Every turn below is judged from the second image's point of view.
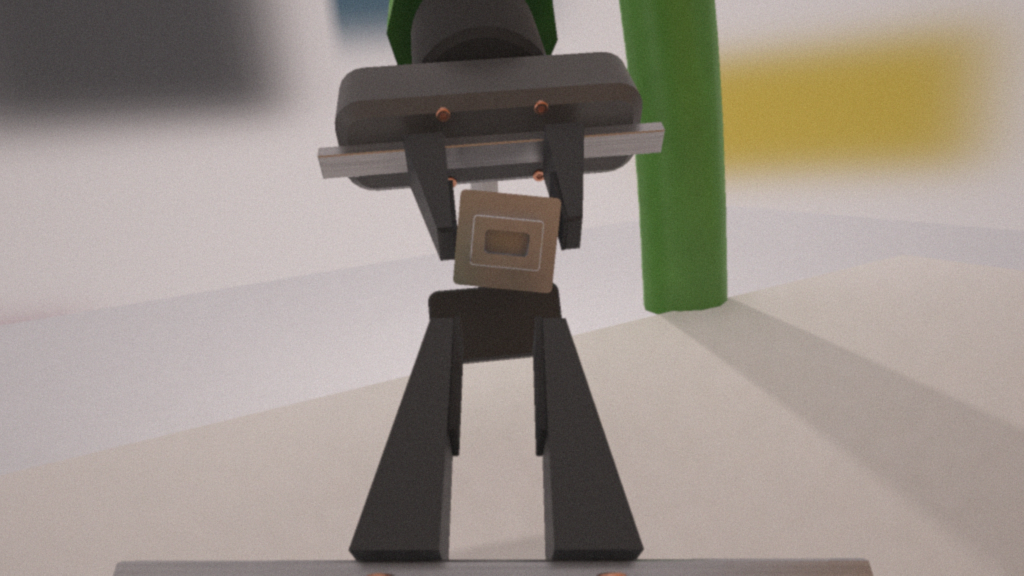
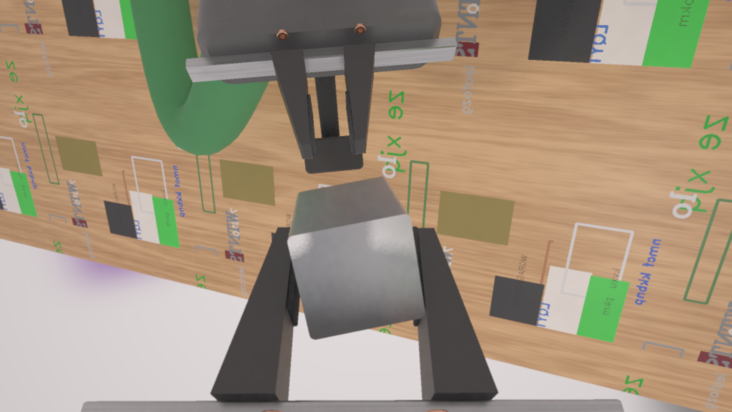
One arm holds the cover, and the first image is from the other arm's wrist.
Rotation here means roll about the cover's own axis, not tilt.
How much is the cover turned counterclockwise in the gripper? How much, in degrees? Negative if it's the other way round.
10
